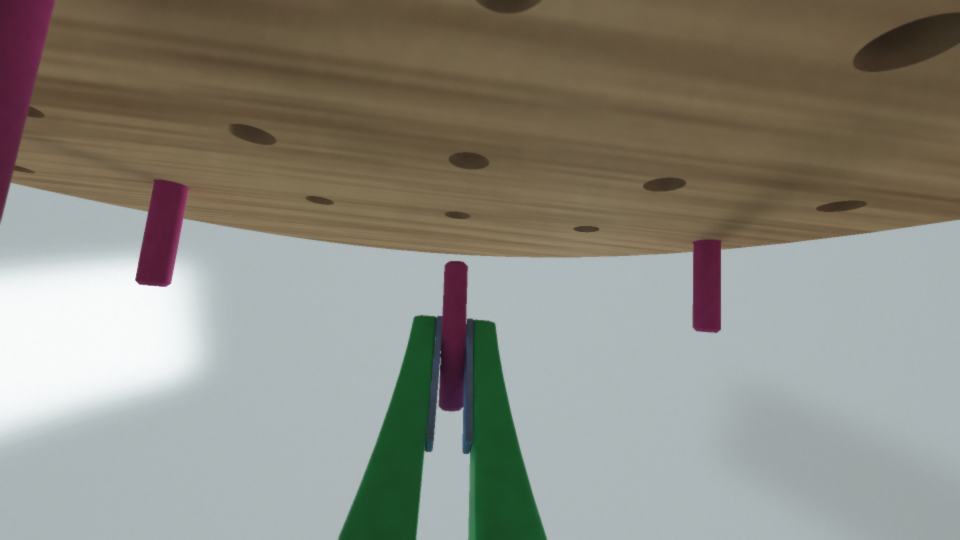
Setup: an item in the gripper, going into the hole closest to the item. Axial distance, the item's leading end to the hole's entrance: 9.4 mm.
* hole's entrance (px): (457, 215)
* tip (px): (456, 262)
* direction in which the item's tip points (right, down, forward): [0.03, -0.98, 0.20]
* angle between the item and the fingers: 36 deg
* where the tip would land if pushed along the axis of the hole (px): (459, 224)
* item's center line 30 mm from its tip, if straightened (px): (444, 392)

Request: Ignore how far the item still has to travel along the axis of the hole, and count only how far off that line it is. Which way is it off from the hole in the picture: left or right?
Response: Right

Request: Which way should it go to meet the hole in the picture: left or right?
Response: Left

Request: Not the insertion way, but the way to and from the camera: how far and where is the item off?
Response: 8 mm too far from the camera

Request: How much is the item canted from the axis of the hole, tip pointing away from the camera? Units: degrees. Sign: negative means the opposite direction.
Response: 4
